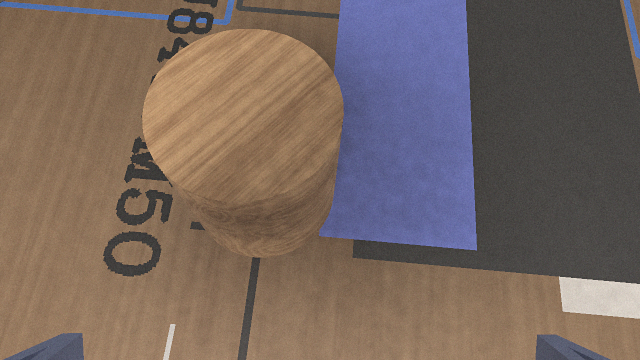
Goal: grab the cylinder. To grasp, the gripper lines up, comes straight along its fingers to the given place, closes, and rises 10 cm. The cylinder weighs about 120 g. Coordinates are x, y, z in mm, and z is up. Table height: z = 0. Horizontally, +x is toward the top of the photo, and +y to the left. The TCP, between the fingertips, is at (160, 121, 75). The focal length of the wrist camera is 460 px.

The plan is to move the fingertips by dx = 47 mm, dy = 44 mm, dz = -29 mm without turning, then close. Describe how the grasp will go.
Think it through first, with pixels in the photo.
Open fingertips: (18, 203) and (342, 206)
Their height above the table: 46 mm
Way in: clear.
The fingers overlap it by 21 mm from their tips.
They meet a corner or a slope.
That's too steep for friction to hold.
Answer: It slips out as the fingers close.

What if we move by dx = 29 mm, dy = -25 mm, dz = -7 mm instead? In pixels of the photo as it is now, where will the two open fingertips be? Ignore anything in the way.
(208, 240) and (595, 242)

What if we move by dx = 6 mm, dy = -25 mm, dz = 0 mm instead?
(193, 323) and (633, 324)
